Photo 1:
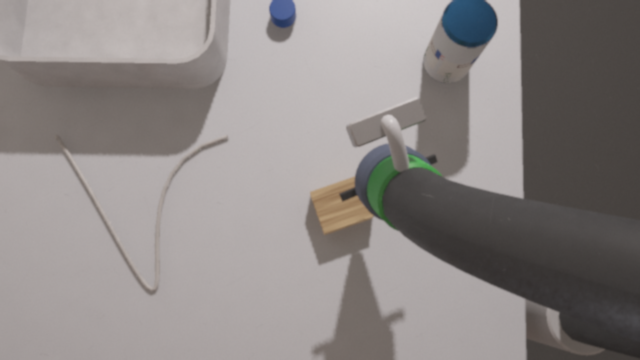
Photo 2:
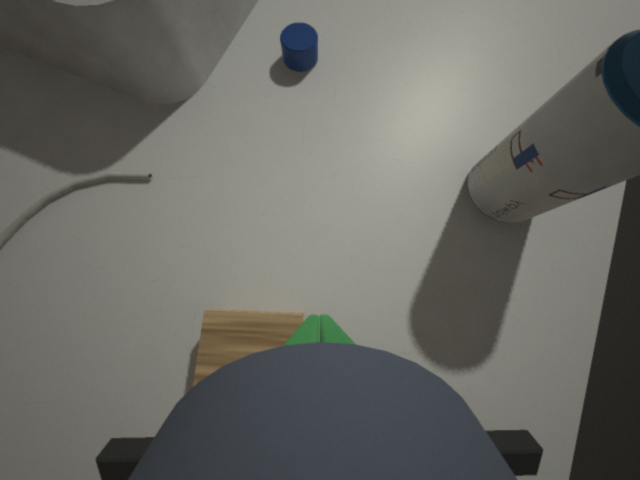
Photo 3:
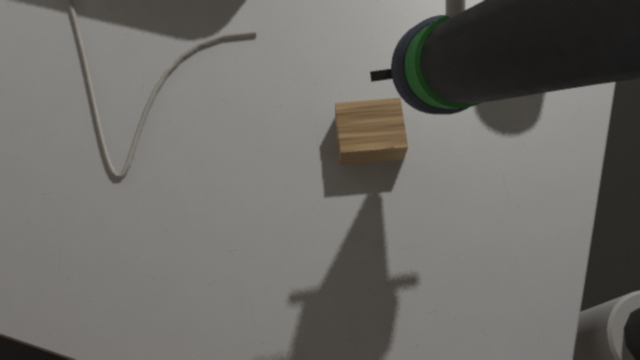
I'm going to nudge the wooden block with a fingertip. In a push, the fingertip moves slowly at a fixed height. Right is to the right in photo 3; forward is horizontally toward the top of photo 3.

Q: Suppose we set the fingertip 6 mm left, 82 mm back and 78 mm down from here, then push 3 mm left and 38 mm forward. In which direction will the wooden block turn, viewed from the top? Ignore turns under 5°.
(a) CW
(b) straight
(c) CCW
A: c
